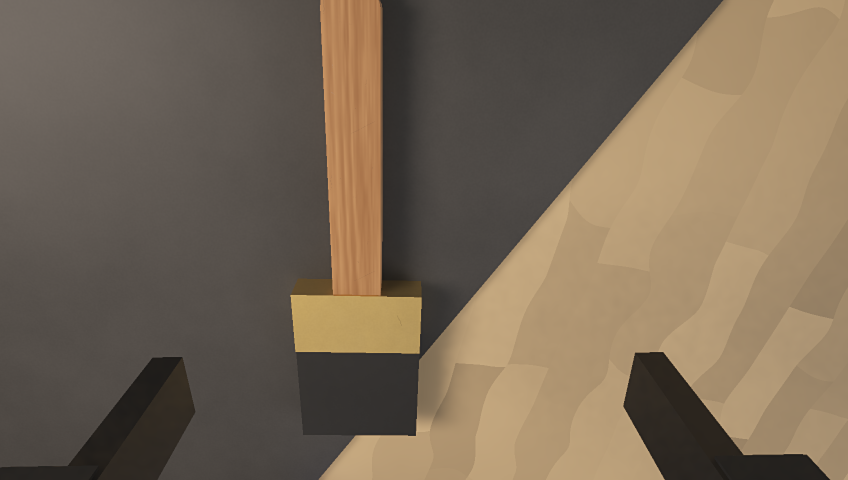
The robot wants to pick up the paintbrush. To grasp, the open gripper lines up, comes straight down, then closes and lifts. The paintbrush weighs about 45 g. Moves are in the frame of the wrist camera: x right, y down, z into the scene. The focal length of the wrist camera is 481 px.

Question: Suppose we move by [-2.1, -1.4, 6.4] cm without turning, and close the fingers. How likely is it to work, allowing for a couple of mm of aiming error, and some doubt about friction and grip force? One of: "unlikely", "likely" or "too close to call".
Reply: too close to call

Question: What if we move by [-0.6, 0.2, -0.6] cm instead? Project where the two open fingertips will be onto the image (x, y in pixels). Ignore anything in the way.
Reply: [152, 398] and [613, 392]

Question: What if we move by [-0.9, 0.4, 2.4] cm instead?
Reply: [200, 373] and [565, 368]

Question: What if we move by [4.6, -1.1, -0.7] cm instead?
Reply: [376, 342] and [837, 338]
